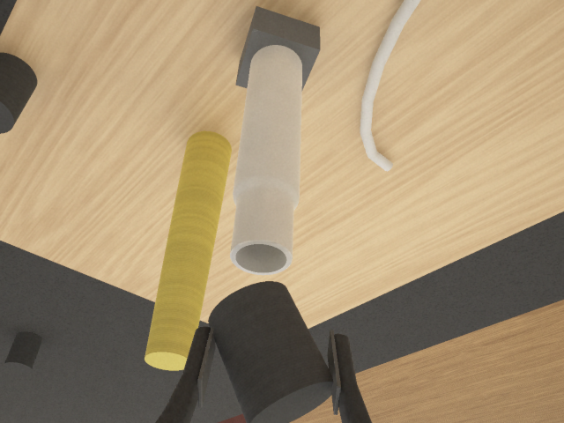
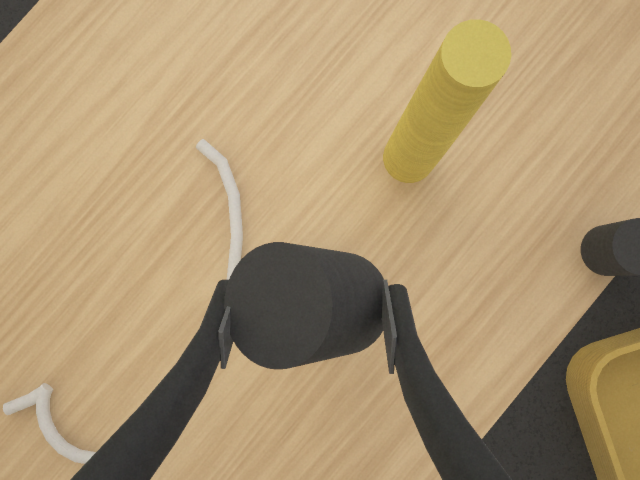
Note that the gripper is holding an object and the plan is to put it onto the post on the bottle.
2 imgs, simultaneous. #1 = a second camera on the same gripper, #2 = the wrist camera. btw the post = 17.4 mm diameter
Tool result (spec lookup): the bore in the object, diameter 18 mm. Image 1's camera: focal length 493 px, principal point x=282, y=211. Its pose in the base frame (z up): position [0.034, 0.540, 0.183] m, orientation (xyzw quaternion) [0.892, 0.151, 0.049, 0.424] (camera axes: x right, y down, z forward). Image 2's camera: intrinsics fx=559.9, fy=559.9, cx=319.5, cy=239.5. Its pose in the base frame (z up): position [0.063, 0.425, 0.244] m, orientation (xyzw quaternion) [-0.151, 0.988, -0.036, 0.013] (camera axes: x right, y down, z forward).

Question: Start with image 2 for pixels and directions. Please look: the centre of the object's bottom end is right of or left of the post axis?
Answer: right
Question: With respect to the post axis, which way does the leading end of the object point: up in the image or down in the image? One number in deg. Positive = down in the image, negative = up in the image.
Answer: +1
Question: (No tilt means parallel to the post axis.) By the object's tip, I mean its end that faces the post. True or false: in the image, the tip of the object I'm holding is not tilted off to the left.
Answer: True
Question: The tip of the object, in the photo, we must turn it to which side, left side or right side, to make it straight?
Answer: left
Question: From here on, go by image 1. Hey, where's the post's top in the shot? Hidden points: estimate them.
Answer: x=261, y=259
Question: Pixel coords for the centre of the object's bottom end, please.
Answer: x=248, y=306
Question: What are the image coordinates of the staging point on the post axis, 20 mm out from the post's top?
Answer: x=255, y=325
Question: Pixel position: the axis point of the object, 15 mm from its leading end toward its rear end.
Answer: x=271, y=357
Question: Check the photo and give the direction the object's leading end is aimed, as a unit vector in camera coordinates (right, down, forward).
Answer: [-0.41, -0.72, 0.56]
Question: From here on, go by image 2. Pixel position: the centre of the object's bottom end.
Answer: x=342, y=302
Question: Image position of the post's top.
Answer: x=331, y=302
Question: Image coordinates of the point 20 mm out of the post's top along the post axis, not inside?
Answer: x=332, y=305
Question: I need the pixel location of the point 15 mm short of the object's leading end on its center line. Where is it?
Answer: x=310, y=304
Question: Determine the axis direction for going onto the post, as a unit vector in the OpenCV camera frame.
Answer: [0.01, 0.08, 1.00]
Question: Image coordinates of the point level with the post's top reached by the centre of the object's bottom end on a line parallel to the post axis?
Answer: x=341, y=300
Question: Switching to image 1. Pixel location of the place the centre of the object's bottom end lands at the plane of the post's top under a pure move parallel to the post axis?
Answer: x=252, y=259
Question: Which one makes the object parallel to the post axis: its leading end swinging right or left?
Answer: right
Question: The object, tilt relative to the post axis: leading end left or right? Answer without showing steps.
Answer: left
